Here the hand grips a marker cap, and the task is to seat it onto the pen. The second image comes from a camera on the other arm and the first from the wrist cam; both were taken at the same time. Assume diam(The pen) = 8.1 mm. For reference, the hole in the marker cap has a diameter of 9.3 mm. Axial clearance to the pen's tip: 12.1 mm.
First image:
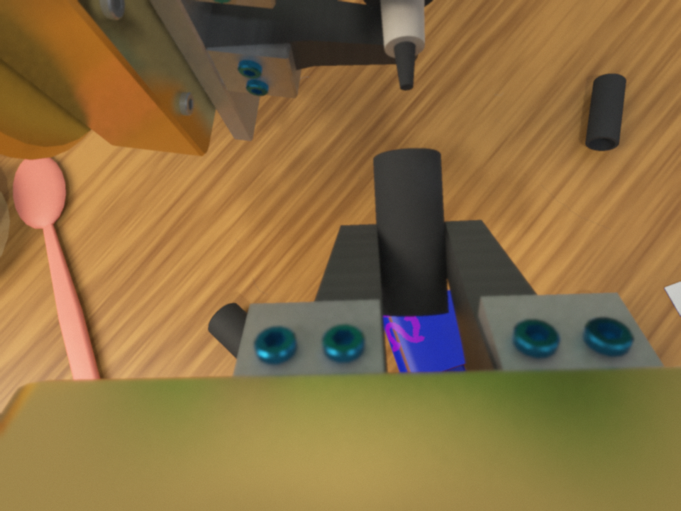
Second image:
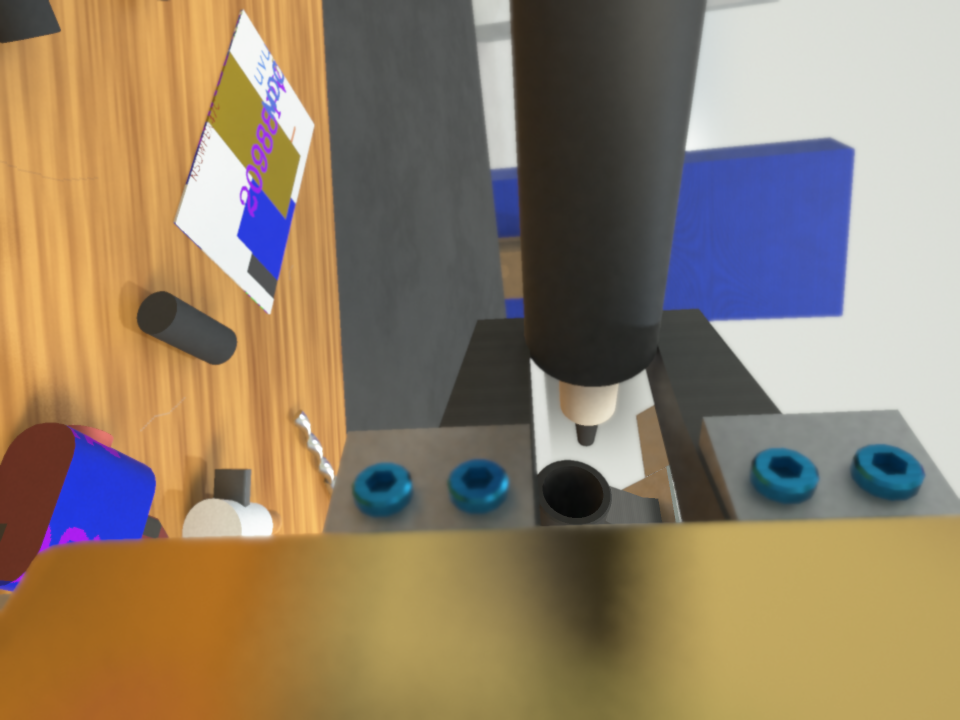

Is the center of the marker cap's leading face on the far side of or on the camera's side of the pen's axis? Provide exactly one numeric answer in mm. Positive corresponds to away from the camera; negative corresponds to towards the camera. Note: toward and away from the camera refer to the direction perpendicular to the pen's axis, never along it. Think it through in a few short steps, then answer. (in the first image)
The first image: leading end at [406, 155], pen at [406, 87]
The second image: leading end at [572, 491], pen at [585, 439]
Let g be the gap along the axis, d the offset away from the first image's camera, and s the offset to the right in the first image
s ≈ -0.6 mm
In the first image it looks 11.5 mm out along the axis: 0.89 g + 0.46 d = 11.5
In the second image it looks -1.6 mm across the axis (right is positive): -1.0 d - 0.01 s = -1.6
Solving: g = 12.1 mm, d = 1.6 mm
Answer: 1.6

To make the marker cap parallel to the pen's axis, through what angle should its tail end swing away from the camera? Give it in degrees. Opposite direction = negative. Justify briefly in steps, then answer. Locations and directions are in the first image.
Leading end at [406, 155]
20 mm back along its center line: [412, 267]
If it were straight, that would be at [412, 266]
The difference has a component of 2.0 px away from the camera
At about 0.74 px/mm, that's 2.0 / 0.74 = 2.7 mm
Its tail end leans asin(2.7 / 20) = 8° that way, so its leading end points towards the camera
Answer: -8

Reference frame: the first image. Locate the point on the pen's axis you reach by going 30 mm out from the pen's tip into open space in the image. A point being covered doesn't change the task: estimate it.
[415, 252]

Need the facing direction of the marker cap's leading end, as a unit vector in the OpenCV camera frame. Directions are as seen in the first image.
[-0.04, -1.00, 0.03]

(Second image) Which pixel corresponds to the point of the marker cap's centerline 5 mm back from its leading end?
[568, 508]

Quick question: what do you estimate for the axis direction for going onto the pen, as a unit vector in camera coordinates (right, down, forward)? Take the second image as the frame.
[-0.08, -0.69, -0.71]

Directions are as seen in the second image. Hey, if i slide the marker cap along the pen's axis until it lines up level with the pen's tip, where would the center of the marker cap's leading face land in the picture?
[574, 442]

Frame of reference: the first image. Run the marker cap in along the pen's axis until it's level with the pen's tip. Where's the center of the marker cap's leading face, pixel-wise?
[403, 91]
